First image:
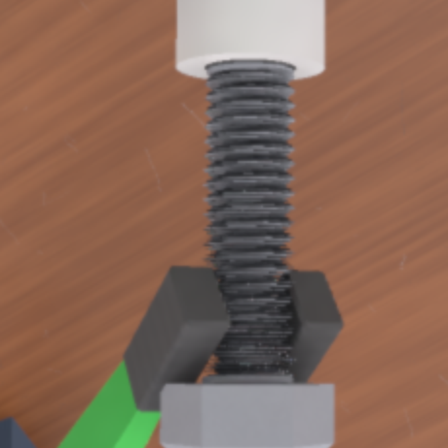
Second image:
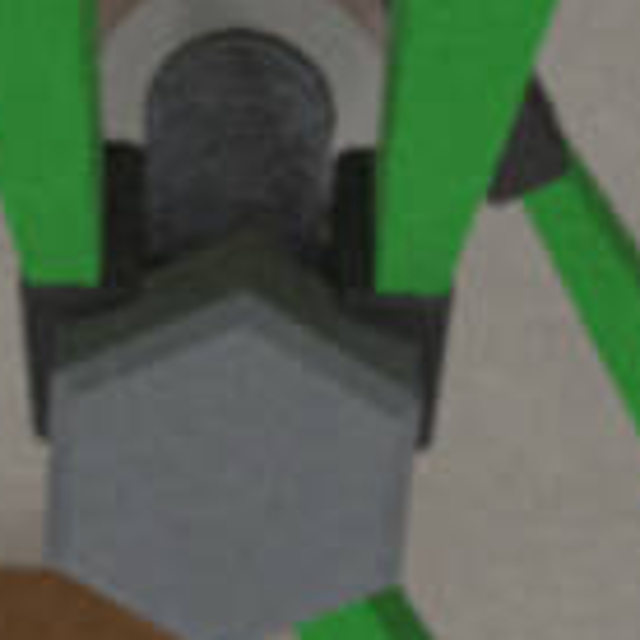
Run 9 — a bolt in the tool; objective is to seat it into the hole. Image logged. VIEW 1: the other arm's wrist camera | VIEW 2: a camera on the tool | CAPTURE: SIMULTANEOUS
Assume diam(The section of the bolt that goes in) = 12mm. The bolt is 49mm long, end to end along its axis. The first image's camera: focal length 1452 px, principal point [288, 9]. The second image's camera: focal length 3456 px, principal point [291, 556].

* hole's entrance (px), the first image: [250, 68]
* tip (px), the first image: [250, 69]
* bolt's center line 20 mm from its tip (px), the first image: [249, 221]
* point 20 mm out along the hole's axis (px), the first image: [249, 220]
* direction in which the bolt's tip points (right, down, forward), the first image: [0.00, -0.97, 0.24]
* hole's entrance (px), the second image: [239, 119]
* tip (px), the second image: [239, 120]
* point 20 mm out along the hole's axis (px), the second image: [235, 252]
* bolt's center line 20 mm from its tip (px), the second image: [235, 253]
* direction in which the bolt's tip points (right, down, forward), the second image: [0.00, -0.50, 0.87]
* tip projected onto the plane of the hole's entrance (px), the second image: [239, 119]
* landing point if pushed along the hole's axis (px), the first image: [250, 68]
